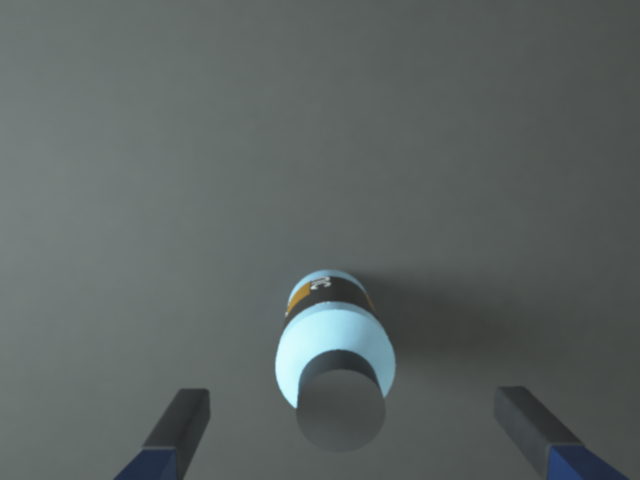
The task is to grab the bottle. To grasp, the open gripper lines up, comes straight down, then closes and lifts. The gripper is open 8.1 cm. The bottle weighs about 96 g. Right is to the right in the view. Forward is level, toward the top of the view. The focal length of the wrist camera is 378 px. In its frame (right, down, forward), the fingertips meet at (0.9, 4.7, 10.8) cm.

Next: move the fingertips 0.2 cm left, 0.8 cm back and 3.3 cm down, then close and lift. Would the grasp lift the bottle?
Yes

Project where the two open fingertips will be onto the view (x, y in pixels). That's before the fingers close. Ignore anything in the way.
(230, 373) and (445, 372)

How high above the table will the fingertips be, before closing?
7.2 cm
